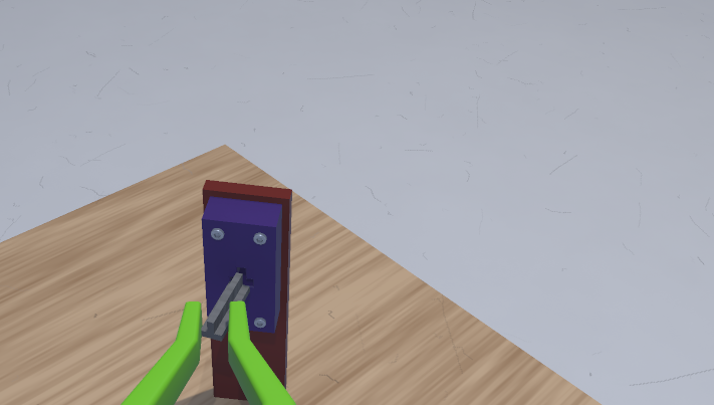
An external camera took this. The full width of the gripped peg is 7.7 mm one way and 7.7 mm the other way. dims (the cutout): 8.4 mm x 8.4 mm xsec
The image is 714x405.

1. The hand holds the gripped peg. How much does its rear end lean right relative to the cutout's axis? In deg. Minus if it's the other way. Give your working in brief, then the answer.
Tip at [239, 281]
20 mm back along its center line: [217, 318]
If it were straight, that would be at [227, 321]
The difference has a component of 10.7 px left
At about 2.98 px/mm, that's 10.7 / 2.98 = 3.6 mm
Its rear end leans asin(3.6 / 20) = 10° that way, so its tip points right
So: -10

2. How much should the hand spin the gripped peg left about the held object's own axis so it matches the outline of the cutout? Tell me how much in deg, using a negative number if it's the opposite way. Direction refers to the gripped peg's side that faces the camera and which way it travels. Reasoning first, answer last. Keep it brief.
Across its tip, its midline runs from [229, 278] to [249, 283]
Matched to the cutout, that would run from [229, 278] to [249, 283]
So it's rolled about 0°
So: 0

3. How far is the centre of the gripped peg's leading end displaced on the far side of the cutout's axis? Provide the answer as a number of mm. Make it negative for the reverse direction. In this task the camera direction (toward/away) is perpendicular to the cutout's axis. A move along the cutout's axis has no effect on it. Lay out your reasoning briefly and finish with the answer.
Tip at [239, 281], cutout at [241, 277]
Gap along the axis ≈ 3.4 mm
Pushed straight in, it lands at [241, 275]
Its miss has a component of 2.0 px closer to the camera
Scale that way ≈ 1.99 px/mm
Offset = 2.0 / 1.99 = 1.0 mm
So: -1.0
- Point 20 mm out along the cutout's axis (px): [229, 316]
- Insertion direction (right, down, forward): [0.06, -0.62, 0.78]
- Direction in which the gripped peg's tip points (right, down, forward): [0.24, -0.58, 0.78]
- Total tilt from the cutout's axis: 10°
